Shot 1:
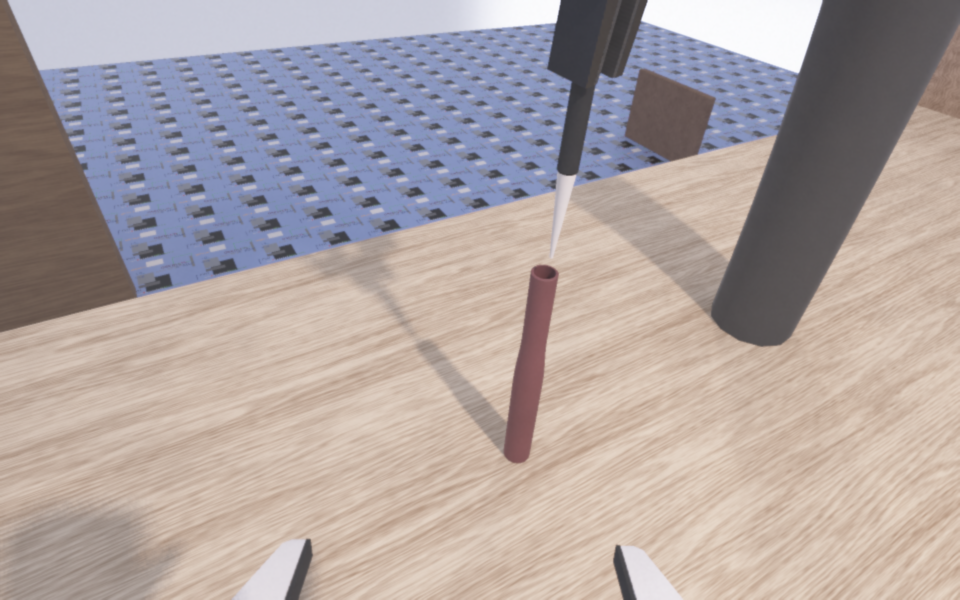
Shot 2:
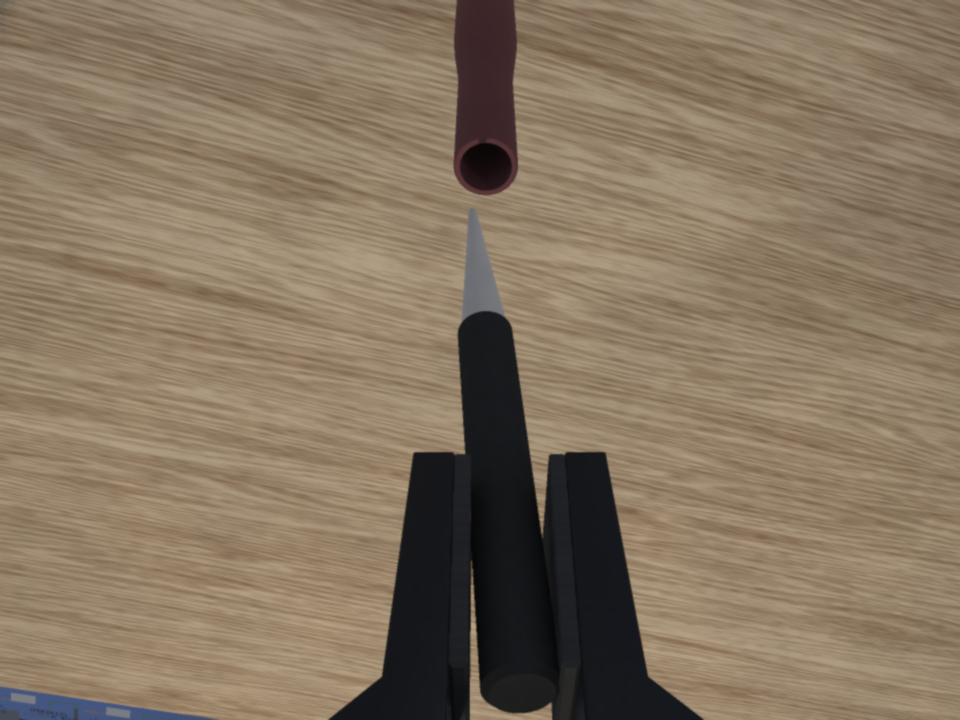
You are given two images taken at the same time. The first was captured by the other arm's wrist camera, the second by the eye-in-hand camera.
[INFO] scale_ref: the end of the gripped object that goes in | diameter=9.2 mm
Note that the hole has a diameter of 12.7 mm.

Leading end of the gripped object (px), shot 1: [551, 257]
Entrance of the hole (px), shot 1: [544, 272]
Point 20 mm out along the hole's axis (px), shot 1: [549, 242]
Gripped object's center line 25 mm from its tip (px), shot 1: [558, 215]
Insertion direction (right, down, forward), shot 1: [-0.05, 0.77, 0.63]
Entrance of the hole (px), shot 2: [485, 167]
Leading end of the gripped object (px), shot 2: [472, 211]
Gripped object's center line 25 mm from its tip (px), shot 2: [478, 267]
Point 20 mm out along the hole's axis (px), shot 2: [486, 207]
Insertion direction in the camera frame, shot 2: [0.00, -0.62, 0.79]
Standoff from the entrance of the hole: 14 mm
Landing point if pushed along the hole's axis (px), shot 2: [472, 184]
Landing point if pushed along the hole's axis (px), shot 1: [547, 278]
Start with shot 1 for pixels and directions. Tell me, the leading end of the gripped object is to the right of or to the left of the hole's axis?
Right
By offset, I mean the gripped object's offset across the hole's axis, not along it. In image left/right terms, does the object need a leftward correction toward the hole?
Yes
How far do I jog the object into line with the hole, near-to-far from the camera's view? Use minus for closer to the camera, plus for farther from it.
+5 mm
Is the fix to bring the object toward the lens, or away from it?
Away from the lens, 5 mm.
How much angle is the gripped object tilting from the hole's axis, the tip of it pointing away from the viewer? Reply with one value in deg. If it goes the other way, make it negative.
-3
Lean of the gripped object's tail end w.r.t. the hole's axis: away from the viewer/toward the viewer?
Away
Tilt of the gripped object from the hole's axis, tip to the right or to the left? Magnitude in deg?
1° left
